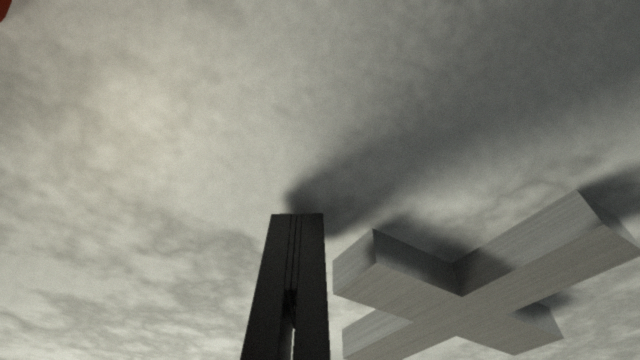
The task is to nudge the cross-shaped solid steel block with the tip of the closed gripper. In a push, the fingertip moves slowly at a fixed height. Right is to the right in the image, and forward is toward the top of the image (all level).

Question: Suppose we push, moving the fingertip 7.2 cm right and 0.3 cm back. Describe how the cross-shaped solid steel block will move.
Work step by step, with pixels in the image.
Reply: The push goes from (300, 237) to (531, 246).
In the image, it goes mostly right.
The center of mass is at (453, 301).
The push's line passes above the center of mass.
Pushing right, above the center of mass, turns it clockwise.
Answer: It slides, and turns clockwise by about 45° (seen from above).
